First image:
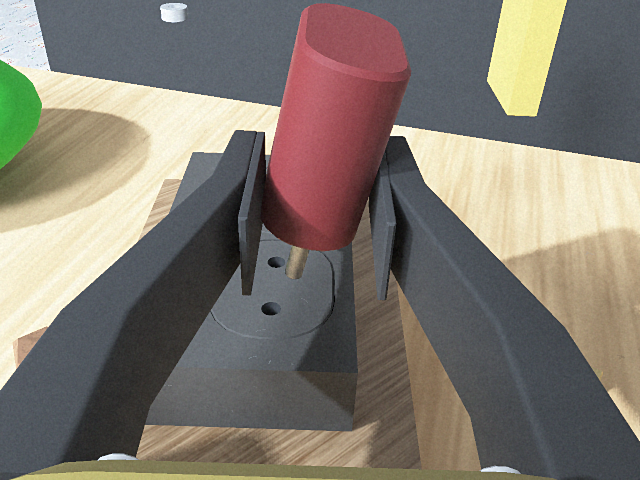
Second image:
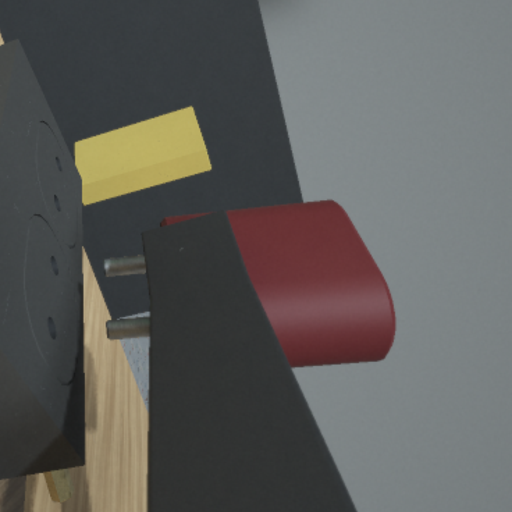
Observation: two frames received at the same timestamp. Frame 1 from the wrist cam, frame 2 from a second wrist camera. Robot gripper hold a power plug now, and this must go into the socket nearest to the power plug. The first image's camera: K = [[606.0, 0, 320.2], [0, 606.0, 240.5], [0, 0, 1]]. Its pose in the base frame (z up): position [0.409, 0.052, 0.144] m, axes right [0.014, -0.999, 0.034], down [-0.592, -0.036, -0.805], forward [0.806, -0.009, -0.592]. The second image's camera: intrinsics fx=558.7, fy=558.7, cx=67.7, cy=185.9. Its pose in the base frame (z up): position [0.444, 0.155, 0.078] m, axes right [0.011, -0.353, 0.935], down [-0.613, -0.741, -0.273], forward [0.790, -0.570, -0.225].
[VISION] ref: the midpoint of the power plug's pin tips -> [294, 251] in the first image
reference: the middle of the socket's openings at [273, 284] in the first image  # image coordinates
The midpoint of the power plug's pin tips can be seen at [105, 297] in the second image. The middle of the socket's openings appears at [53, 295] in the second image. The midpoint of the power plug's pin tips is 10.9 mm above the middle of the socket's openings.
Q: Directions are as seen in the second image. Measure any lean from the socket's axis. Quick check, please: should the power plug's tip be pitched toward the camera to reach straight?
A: No

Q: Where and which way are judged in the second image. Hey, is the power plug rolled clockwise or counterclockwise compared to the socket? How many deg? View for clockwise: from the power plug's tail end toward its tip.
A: 0.0°

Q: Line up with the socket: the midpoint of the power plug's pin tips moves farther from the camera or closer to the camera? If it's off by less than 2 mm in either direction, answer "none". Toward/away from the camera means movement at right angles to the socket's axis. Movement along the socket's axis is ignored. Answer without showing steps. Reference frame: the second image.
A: Closer

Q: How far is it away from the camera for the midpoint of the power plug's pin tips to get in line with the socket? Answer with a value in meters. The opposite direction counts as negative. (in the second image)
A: -0.0044

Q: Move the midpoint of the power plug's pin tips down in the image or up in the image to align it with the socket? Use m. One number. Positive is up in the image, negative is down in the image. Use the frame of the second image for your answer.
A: +0.0033

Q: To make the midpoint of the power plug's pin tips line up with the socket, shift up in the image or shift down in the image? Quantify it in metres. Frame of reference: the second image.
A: Up, 0.0033 m

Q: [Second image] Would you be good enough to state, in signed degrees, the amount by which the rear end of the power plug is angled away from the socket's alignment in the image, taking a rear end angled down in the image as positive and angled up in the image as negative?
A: +8.2°
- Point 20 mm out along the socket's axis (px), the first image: [272, 222]
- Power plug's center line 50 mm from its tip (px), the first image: [346, 66]
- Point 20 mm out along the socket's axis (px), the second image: [135, 274]
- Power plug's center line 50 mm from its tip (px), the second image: [324, 277]
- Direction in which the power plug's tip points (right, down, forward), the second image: [-0.99, 0.11, 0.10]
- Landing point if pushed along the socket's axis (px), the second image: [61, 307]
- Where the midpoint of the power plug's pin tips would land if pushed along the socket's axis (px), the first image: [294, 283]

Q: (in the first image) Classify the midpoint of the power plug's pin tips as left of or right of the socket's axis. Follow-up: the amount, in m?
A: Right, 0.0055 m

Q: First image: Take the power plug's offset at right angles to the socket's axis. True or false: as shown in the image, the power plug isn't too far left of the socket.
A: True
